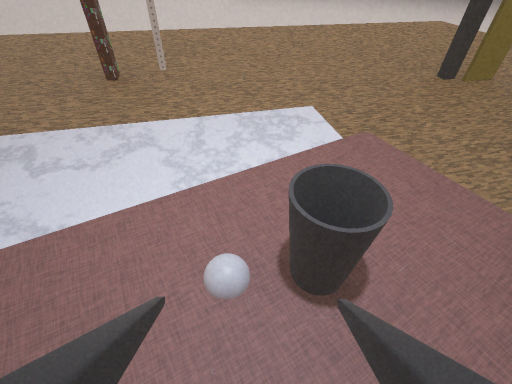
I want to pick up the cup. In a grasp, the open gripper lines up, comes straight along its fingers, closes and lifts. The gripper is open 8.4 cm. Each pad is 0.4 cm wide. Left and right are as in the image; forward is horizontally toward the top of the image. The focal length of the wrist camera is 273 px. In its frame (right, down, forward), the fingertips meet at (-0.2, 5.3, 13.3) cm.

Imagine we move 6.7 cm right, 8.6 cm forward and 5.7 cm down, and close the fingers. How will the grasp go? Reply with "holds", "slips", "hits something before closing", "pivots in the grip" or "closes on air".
holds
